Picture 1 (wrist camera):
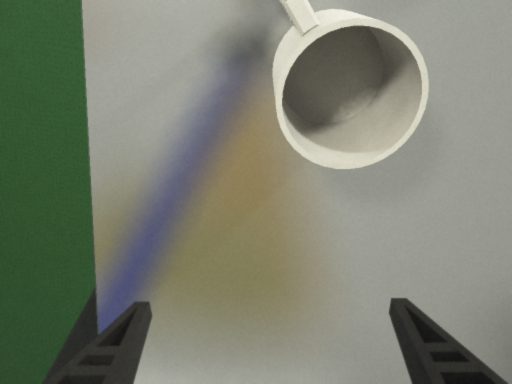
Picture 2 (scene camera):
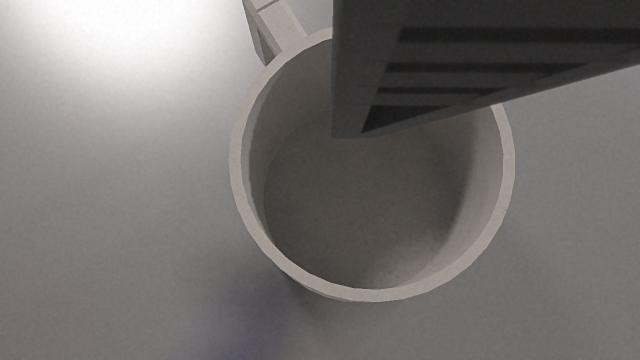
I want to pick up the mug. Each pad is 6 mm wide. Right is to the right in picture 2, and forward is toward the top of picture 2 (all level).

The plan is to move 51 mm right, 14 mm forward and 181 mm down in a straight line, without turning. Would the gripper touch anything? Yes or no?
Yes
